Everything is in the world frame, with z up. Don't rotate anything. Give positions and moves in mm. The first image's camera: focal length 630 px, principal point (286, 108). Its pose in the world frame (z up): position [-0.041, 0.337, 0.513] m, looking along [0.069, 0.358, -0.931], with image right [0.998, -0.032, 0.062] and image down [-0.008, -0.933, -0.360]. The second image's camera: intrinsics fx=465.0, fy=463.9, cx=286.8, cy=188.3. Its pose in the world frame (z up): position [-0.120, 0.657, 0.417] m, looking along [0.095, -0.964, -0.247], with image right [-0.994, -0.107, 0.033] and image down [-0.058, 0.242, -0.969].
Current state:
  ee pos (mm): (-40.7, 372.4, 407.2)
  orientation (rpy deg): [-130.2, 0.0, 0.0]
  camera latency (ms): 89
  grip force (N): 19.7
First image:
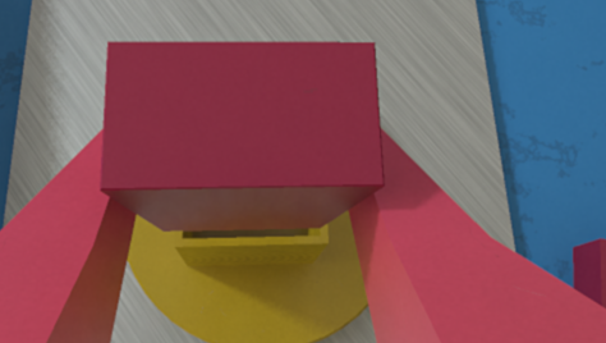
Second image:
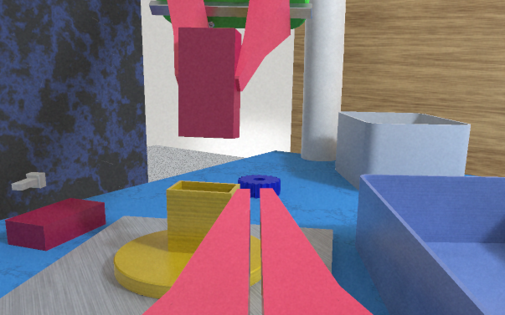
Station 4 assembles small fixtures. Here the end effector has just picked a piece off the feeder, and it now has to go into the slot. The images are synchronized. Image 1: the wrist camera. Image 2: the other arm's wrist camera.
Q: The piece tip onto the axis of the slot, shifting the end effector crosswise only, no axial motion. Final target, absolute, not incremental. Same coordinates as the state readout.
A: (-38.3, 377.1, 407.2)

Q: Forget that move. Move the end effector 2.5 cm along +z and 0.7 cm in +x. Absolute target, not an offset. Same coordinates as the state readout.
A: (-33.7, 372.4, 432.2)
